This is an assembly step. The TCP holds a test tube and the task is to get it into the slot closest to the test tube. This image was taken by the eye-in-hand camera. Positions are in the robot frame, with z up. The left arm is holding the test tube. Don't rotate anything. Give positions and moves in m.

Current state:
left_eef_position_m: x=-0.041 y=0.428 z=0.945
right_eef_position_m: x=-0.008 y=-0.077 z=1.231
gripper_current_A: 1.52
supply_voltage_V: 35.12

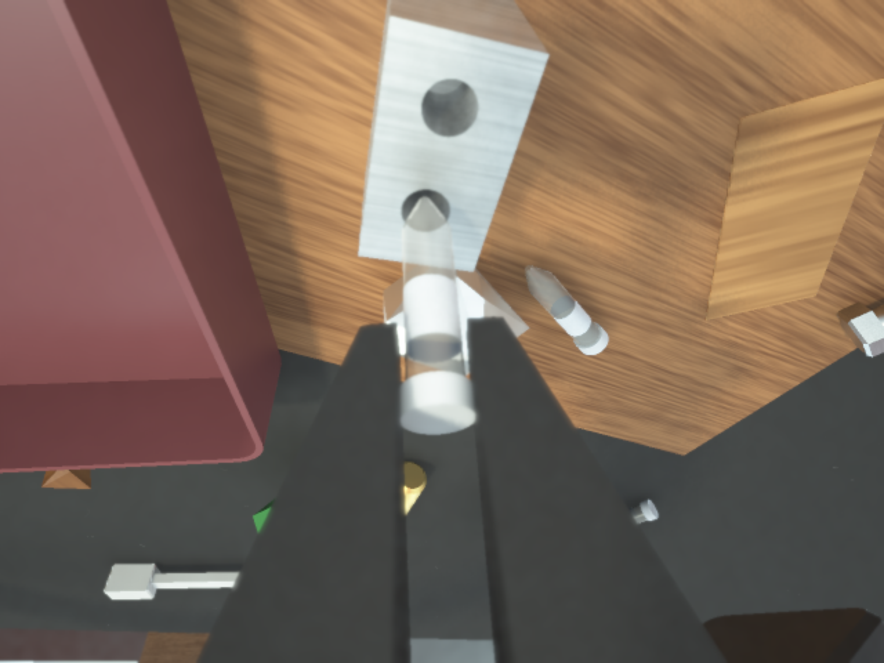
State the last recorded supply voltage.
35.12 V
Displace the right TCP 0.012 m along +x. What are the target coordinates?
x=0.004 y=-0.077 z=1.231
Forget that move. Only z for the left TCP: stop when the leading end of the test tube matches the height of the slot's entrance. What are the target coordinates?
x=-0.041 y=0.428 z=0.943
